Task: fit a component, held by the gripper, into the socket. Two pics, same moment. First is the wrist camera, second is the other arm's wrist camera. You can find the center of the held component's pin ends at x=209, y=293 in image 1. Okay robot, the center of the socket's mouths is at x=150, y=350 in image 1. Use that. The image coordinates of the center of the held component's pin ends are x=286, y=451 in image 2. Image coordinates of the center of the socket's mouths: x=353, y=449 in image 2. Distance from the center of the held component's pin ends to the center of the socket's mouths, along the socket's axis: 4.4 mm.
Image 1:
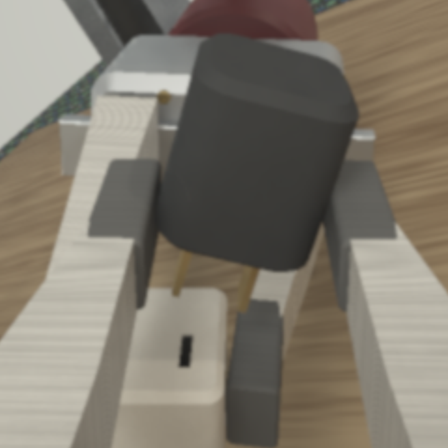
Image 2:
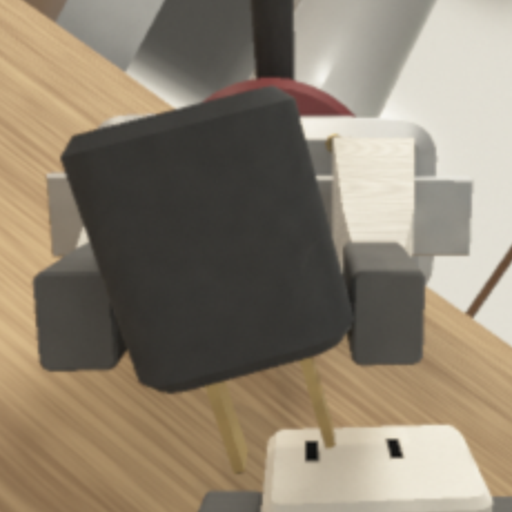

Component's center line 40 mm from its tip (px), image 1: x=266, y=107
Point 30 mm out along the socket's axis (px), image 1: x=144, y=202
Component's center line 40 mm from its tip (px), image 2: x=200, y=172
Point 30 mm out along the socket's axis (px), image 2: x=355, y=258
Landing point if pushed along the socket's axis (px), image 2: x=286, y=480
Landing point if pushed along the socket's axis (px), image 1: x=209, y=312
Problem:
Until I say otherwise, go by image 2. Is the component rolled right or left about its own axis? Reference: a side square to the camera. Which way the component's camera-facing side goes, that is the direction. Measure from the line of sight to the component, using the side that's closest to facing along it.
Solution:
Left
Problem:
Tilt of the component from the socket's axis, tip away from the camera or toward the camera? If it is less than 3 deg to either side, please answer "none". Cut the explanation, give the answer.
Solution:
none
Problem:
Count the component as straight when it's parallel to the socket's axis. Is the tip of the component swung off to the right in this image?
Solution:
Yes.
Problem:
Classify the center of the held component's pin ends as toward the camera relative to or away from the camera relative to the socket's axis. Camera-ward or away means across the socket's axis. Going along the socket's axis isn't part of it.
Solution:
Toward
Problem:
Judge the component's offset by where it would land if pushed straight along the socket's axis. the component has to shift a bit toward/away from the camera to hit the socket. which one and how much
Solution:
away, 9.1 mm
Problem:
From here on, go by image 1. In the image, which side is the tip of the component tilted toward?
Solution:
Left
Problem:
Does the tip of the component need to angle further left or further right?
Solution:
Further right
